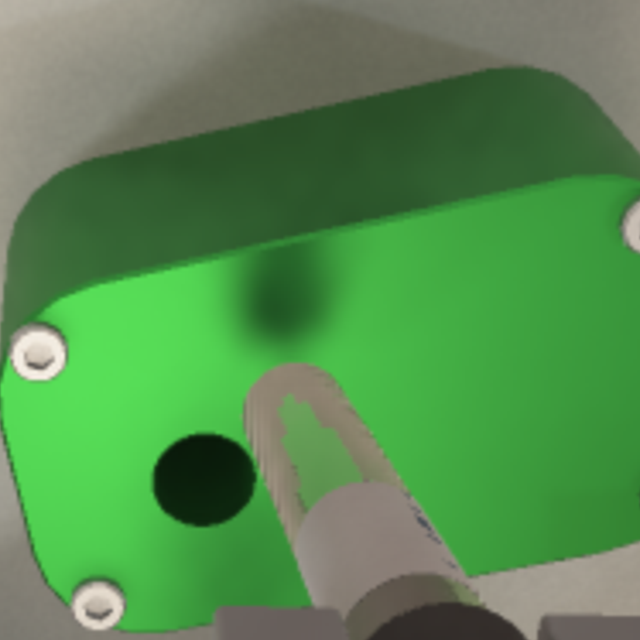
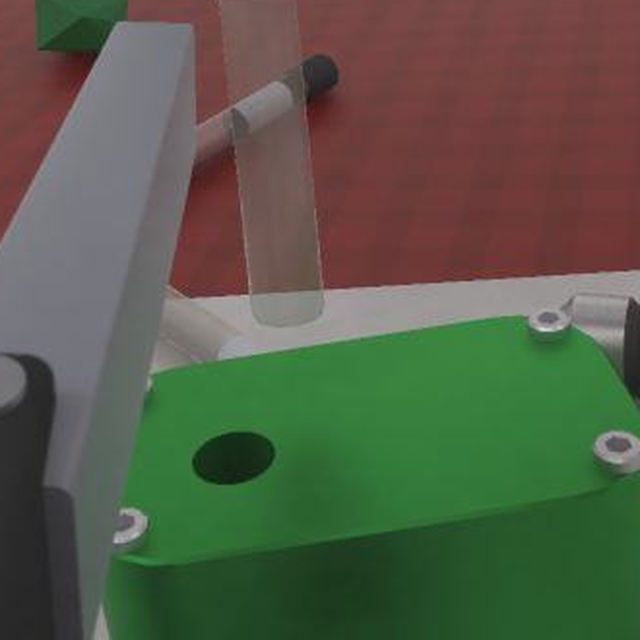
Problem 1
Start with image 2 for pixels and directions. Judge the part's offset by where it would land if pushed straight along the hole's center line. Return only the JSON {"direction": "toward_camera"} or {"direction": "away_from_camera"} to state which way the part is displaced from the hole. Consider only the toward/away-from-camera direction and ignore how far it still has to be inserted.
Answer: {"direction": "away_from_camera"}
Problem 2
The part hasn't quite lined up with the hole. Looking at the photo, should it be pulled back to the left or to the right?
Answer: It should be pulled back to the left.
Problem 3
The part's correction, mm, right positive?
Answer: -9.6 mm
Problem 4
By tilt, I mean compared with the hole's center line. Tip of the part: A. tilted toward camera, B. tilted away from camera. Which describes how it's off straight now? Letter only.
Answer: A
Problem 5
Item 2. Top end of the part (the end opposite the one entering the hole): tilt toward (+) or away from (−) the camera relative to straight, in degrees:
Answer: -10°
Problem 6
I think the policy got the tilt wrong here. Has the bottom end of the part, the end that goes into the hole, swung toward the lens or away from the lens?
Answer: toward
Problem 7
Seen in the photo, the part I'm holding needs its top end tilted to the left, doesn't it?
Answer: Yes
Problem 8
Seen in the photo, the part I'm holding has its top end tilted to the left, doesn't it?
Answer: No
